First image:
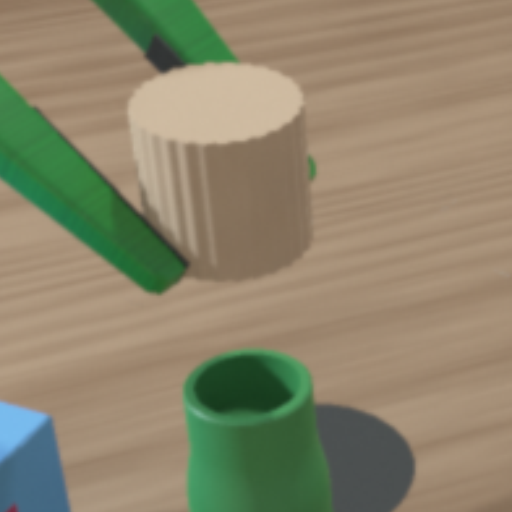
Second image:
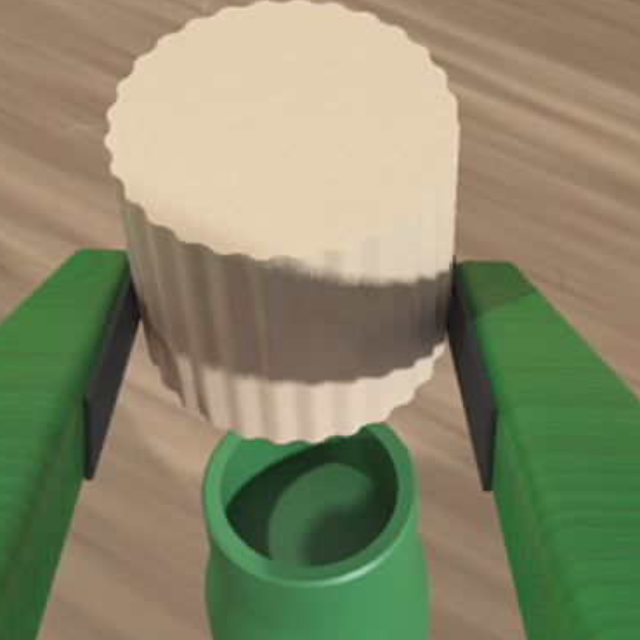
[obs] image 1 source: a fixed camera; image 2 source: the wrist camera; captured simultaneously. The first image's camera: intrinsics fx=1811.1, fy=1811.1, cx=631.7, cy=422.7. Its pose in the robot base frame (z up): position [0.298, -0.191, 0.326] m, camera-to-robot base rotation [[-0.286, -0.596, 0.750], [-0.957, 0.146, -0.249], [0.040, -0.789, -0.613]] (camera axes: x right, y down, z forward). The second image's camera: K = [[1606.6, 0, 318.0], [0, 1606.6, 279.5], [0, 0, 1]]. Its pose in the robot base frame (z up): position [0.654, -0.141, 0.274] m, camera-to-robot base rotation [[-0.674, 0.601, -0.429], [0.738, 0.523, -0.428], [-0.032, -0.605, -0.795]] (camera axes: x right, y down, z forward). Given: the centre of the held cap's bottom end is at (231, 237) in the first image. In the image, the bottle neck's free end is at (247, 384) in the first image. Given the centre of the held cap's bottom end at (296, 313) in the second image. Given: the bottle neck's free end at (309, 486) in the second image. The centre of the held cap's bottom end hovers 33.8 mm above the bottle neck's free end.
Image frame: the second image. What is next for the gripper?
It's lined up and straight, so slide it straight on.
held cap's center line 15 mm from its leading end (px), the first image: (223, 165)
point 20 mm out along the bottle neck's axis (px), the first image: (237, 299)
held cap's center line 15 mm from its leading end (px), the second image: (289, 216)
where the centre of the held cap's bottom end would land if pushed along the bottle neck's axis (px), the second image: (309, 485)
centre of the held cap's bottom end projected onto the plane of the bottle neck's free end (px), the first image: (247, 384)
